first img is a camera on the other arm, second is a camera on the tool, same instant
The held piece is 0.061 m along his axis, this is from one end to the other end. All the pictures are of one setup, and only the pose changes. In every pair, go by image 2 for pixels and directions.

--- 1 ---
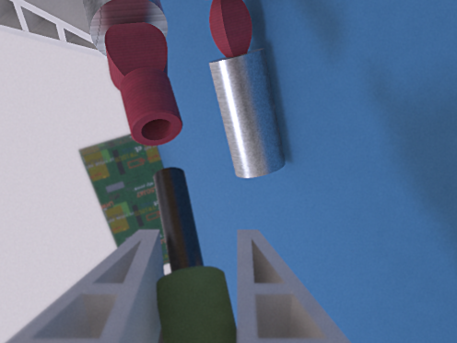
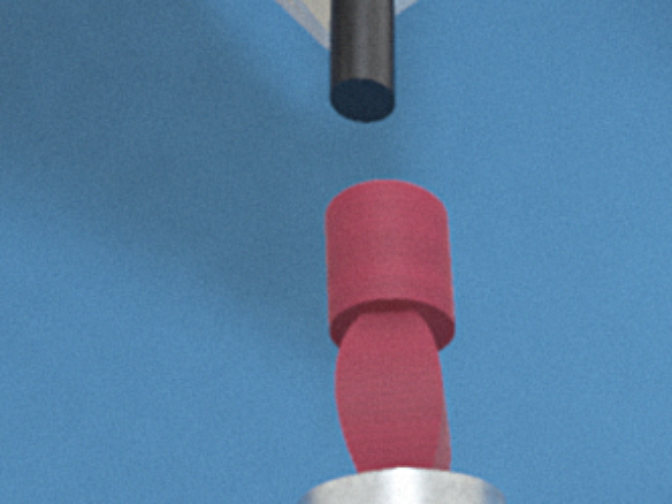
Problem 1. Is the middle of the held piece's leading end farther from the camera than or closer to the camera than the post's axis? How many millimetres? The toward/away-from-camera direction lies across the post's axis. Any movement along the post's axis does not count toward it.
Closer, 0.6 mm
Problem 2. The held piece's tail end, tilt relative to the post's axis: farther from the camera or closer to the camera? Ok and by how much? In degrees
Closer, 3.8°
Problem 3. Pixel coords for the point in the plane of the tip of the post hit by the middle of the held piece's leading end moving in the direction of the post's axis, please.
(385, 97)
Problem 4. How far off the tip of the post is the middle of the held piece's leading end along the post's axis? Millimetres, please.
11.7 mm

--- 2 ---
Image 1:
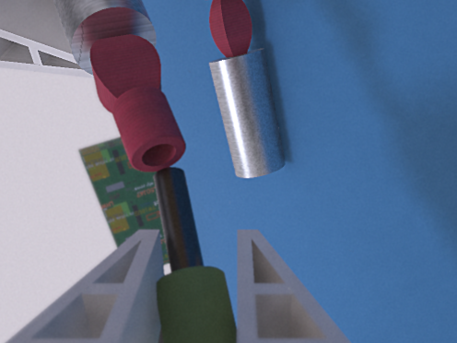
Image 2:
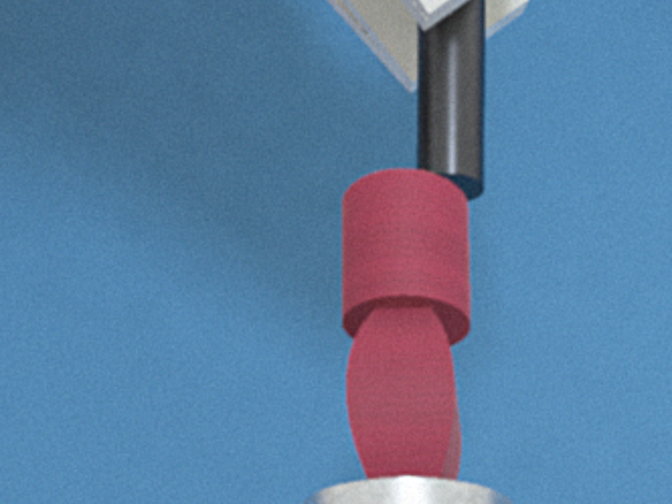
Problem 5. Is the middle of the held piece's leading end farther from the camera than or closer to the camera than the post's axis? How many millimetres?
Closer, 1.3 mm
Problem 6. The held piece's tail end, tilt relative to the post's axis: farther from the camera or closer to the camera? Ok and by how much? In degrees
Closer, 9.4°
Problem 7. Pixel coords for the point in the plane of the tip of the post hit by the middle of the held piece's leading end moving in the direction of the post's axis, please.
(405, 179)
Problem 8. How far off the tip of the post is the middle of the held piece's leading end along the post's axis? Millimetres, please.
2.2 mm

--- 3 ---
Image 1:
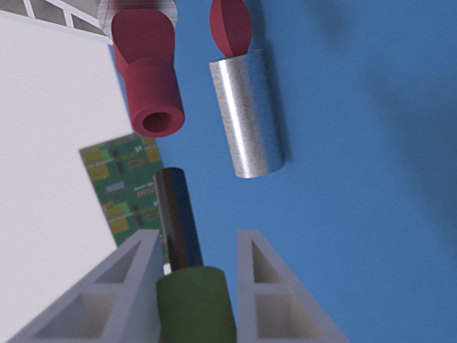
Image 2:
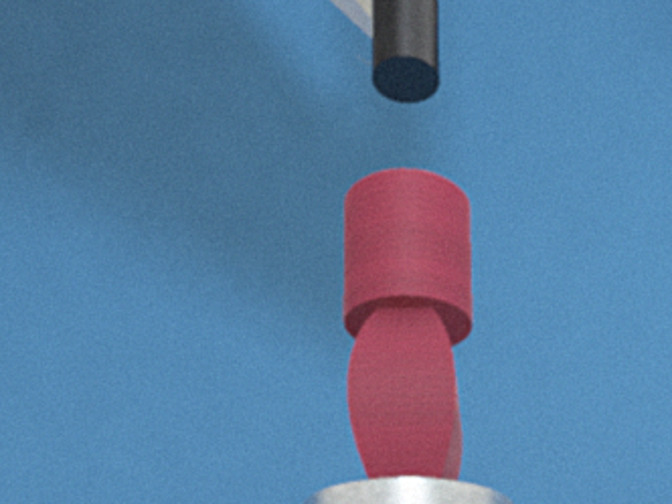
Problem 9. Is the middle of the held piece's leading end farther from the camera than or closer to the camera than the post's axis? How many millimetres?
0.0 mm
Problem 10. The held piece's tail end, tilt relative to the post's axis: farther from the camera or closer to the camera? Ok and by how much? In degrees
0.0°
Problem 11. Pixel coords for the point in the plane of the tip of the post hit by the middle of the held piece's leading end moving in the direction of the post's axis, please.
(406, 80)
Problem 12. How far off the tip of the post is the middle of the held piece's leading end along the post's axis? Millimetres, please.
11.8 mm

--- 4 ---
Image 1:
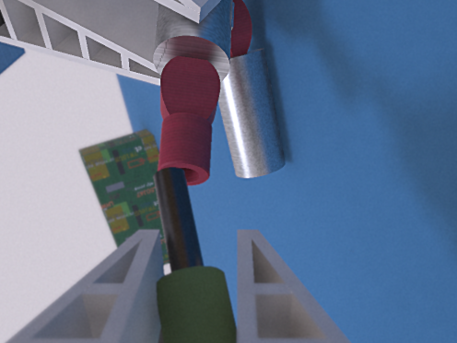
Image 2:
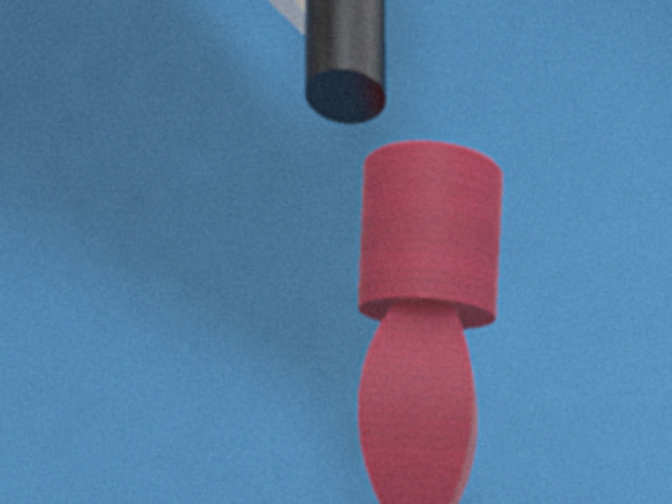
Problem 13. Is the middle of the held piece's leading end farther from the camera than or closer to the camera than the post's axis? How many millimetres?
Farther, 3.0 mm
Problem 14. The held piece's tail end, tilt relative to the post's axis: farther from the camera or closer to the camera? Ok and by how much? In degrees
Farther, 14.2°
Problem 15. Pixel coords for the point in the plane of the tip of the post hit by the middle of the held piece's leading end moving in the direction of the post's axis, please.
(433, 128)
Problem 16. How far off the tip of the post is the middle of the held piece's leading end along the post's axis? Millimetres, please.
3.3 mm

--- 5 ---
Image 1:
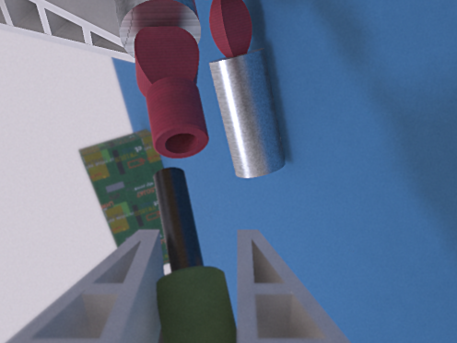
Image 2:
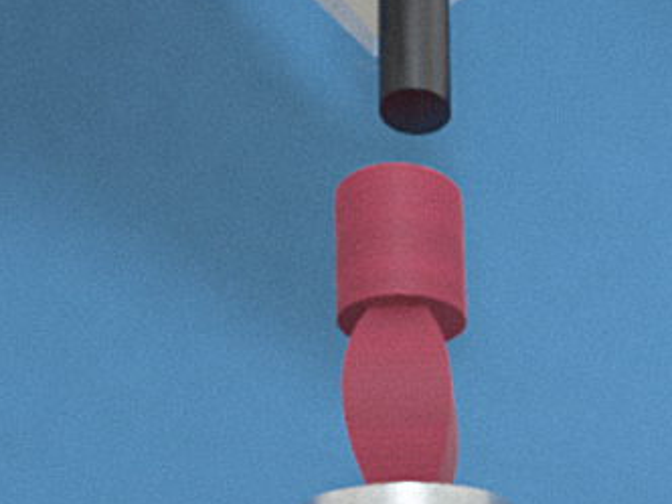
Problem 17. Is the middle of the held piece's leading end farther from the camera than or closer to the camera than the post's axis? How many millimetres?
Farther, 3.4 mm
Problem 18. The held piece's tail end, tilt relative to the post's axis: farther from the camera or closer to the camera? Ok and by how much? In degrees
Farther, 1.1°
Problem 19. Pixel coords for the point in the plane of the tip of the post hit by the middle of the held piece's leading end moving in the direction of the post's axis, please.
(397, 138)
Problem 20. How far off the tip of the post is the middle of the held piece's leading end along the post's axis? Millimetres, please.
5.5 mm
